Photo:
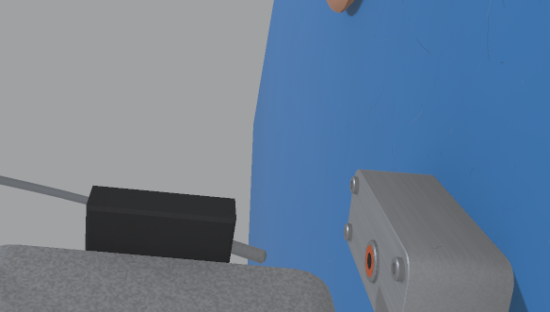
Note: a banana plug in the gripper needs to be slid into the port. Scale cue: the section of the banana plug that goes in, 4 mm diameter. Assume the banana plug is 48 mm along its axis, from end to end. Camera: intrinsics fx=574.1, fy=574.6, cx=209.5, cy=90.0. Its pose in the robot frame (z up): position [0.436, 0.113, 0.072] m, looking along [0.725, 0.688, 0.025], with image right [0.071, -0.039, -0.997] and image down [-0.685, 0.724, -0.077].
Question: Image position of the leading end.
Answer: [265, 257]
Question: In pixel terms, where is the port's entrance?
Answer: [369, 260]
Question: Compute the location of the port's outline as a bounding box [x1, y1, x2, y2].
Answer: [367, 252, 371, 269]
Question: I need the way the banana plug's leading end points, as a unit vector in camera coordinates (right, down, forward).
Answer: [0.91, 0.20, -0.36]
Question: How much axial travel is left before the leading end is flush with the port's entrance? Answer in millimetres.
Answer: 30.4 mm
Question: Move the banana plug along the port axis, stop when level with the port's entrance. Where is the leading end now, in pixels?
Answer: [368, 266]
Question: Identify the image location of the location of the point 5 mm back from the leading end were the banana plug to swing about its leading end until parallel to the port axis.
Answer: [248, 256]
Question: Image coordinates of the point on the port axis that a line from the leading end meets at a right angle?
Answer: [265, 252]
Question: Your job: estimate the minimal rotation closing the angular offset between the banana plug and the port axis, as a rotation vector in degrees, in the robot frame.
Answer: [8, -20, 0]
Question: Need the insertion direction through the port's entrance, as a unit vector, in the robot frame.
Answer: [0.00, 0.00, -1.00]
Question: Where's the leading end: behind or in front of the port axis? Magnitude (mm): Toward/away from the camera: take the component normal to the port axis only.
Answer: 1.2 mm behind
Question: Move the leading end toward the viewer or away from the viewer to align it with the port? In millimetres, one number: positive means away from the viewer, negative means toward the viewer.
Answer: -1.2
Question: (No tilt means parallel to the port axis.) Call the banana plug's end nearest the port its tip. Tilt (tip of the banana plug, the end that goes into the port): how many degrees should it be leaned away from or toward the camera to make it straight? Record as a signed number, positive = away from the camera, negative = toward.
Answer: 17°
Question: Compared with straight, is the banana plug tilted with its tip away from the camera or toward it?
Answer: It's tilted with its tip toward the camera.
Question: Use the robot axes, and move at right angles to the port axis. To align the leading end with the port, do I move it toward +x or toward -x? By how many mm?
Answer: 0.7 mm +x
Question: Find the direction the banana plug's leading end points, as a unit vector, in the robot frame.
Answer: [-0.34, -0.14, -0.93]
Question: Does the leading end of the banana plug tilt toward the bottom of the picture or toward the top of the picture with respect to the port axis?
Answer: down
